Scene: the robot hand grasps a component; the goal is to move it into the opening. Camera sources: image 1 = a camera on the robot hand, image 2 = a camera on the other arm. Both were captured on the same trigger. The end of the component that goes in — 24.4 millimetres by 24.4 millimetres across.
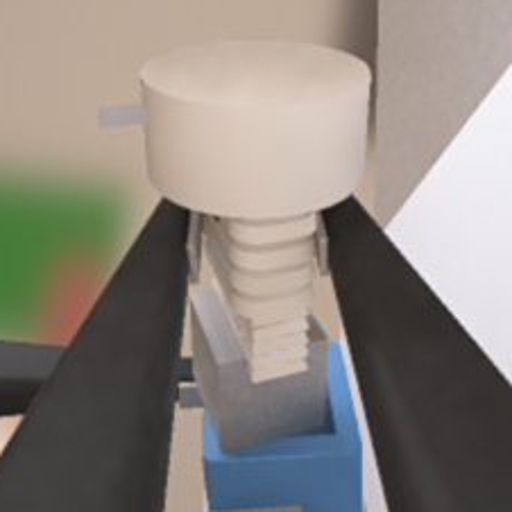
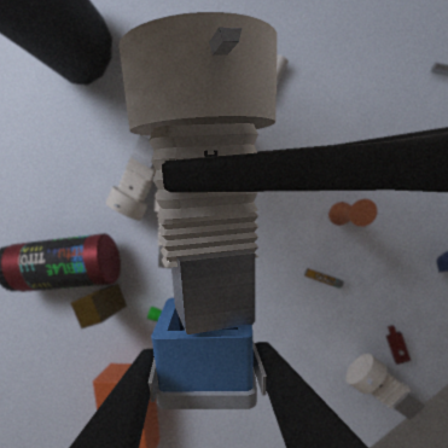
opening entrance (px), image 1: (277, 394)
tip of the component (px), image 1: (255, 401)
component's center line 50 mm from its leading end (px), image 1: (255, 217)
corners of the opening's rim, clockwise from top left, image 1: (225, 360), (322, 354), (337, 434), (224, 440)
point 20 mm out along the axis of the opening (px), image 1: (273, 327)
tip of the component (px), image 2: (212, 316)
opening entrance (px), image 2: (204, 314)
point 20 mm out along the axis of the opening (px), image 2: (201, 265)
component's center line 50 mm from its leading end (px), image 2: (204, 172)
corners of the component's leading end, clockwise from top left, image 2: (177, 310), (232, 302), (252, 324), (187, 334)
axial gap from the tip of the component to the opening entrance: 1 mm
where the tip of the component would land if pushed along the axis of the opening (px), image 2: (212, 320)
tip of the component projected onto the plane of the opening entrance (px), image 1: (255, 406)
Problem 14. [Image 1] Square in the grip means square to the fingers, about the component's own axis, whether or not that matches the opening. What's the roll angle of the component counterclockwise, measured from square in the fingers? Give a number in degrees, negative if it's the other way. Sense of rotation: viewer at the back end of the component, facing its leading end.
17
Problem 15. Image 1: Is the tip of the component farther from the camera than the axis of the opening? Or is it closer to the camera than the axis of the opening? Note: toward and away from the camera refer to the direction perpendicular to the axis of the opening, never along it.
closer
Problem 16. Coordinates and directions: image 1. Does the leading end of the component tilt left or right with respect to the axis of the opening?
left
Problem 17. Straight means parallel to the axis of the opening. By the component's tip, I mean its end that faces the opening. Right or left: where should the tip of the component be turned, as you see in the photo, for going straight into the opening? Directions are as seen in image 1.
right
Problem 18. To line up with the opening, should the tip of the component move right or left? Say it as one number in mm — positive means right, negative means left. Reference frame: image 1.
5
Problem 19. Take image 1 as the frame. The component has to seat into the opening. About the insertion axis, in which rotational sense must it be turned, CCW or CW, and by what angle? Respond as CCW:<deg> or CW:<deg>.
CW:17
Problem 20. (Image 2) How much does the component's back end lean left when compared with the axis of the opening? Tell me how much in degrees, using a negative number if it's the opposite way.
0
